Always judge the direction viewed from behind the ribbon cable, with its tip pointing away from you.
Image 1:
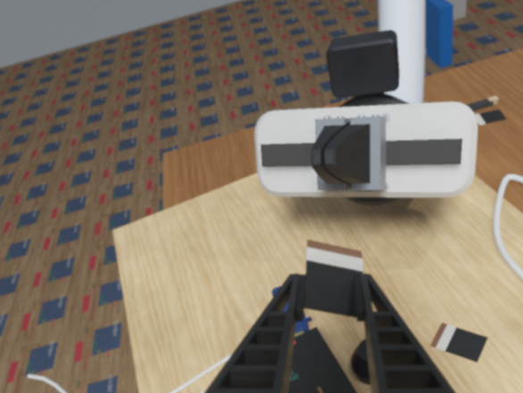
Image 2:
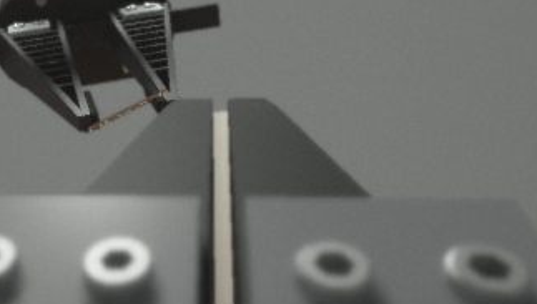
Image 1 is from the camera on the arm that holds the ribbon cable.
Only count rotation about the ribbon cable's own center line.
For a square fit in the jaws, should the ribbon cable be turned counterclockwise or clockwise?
counterclockwise

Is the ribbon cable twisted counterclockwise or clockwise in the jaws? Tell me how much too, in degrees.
clockwise, 17°
